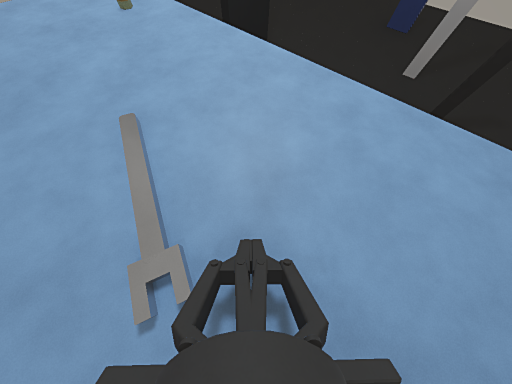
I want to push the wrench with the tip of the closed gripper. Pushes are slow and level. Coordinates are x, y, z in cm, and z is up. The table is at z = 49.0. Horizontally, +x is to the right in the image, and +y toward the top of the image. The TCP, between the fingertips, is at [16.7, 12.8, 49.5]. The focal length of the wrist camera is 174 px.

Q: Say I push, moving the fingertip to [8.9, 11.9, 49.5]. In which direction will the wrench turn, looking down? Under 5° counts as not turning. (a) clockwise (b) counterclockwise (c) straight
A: a

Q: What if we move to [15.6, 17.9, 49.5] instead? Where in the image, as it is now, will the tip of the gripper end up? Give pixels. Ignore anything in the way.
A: [239, 184]

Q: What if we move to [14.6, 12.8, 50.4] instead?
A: [221, 242]

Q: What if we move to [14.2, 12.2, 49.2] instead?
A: [217, 252]

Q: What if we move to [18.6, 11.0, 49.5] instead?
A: [278, 270]
